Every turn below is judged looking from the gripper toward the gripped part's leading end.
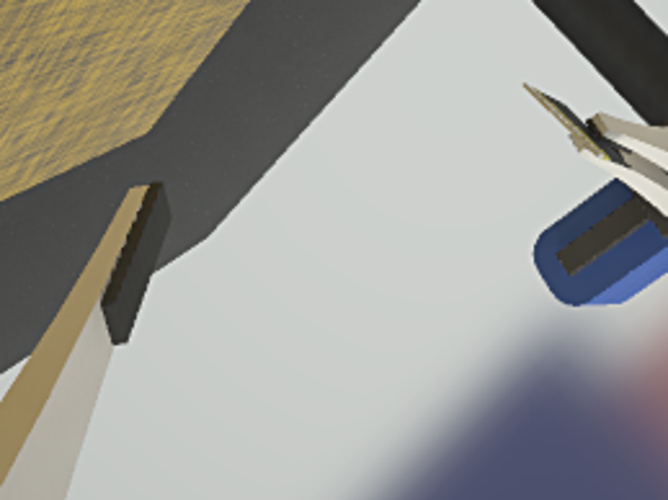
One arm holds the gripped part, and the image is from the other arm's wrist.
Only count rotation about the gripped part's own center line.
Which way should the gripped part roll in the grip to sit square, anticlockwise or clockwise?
Anticlockwise
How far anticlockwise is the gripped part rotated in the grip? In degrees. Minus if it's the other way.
-11
